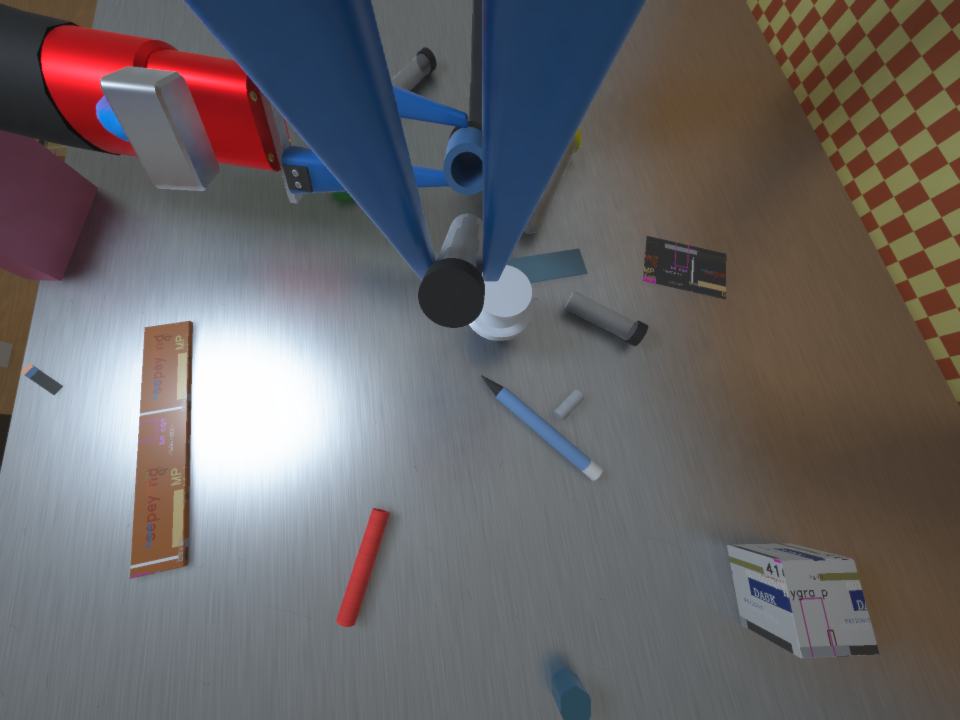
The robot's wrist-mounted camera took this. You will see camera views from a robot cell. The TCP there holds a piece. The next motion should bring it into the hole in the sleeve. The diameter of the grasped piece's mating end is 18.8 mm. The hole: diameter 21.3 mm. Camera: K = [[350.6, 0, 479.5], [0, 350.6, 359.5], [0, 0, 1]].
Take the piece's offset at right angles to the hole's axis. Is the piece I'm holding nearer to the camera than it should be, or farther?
It's farther than it should be.
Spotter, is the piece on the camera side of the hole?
No
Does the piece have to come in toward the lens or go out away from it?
in
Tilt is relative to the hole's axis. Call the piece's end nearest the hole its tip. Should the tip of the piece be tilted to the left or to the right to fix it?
The tip should be tilted to the left.
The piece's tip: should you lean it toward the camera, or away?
toward
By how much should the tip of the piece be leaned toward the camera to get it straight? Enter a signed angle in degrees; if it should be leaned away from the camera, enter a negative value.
10°
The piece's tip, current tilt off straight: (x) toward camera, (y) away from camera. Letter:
y
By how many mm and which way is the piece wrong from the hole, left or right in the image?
3 mm right
